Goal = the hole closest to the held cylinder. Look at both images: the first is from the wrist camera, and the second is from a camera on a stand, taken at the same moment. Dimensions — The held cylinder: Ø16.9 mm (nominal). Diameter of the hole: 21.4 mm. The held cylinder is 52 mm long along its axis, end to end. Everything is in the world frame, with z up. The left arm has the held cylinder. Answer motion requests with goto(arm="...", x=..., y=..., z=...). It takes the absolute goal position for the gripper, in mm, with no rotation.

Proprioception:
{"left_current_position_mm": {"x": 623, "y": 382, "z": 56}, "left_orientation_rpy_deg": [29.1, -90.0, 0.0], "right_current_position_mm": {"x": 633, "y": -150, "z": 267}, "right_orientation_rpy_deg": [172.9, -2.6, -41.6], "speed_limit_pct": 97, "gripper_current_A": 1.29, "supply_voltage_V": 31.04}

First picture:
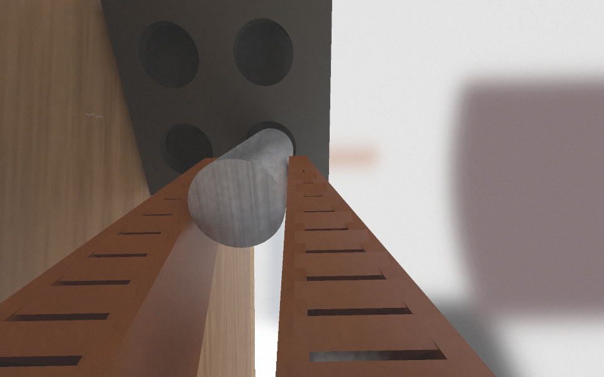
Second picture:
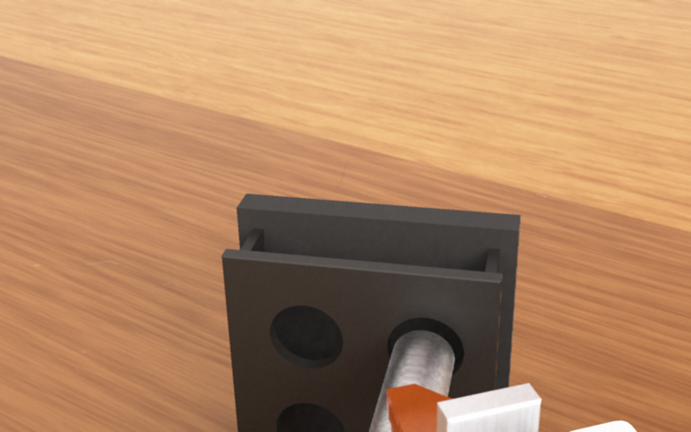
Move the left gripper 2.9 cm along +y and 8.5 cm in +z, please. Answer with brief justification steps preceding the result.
Now at {"x": 623, "y": 382, "z": 56}
Move by {"x": 0, "y": 29, "z": 85}
x: 623 + 0 = 623
y: 382 + 29 = 411
z: 56 + 85 = 141
Answer: goto(arm="left", x=623, y=411, z=141)
